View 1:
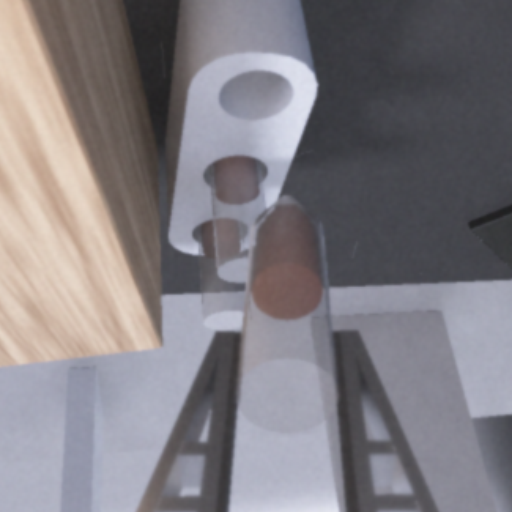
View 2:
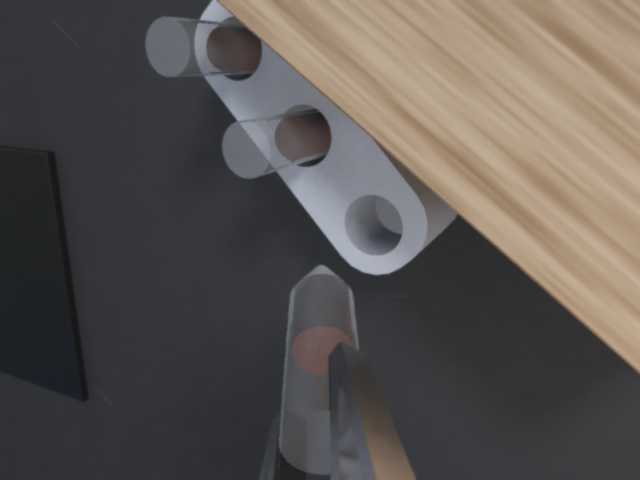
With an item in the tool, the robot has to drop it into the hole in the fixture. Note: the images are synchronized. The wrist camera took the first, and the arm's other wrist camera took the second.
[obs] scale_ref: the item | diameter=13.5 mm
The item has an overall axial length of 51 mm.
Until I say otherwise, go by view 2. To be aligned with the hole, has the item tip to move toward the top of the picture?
Yes
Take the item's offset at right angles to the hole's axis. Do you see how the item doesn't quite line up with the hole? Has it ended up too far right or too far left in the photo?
It's ended up too far left.
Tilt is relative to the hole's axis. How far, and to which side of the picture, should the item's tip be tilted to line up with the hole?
27° to the right
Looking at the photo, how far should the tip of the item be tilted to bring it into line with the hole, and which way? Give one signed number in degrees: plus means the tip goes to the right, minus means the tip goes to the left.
27°
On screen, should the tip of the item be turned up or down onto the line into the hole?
down
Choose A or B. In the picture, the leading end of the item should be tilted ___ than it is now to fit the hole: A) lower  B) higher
A
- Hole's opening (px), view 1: (256, 96)
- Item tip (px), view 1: (287, 202)
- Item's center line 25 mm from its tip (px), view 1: (287, 278)
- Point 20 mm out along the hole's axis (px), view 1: (266, 169)
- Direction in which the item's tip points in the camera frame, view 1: [-0.01, -0.47, 0.88]
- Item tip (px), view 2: (321, 271)
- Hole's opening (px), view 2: (372, 225)
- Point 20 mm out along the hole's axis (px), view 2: (341, 246)
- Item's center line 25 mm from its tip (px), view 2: (322, 339)
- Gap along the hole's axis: 29.4 mm
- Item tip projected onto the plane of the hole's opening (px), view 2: (370, 237)
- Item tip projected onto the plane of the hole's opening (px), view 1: (270, 90)
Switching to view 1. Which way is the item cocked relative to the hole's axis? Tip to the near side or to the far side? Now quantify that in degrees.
29 degrees to the far side
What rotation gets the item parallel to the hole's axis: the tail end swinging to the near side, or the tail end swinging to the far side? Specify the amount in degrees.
29 degrees to the far side
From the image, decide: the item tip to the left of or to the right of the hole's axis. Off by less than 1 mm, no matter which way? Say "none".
Right
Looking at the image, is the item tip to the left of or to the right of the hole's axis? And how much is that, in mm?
3.3 mm right
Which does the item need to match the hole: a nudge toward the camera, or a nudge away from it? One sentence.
It needs a nudge away from the camera.
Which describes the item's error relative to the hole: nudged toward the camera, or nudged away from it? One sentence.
It's nudged toward the camera.
